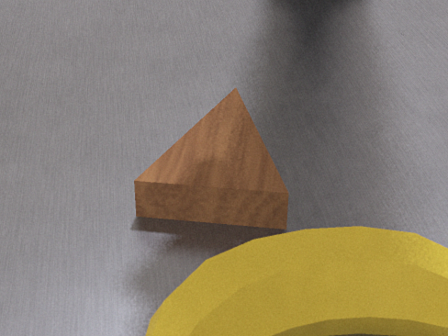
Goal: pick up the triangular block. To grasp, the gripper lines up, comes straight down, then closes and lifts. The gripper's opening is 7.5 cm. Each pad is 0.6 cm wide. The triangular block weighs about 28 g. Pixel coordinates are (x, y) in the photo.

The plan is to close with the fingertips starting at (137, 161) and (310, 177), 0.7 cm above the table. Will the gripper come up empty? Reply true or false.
false
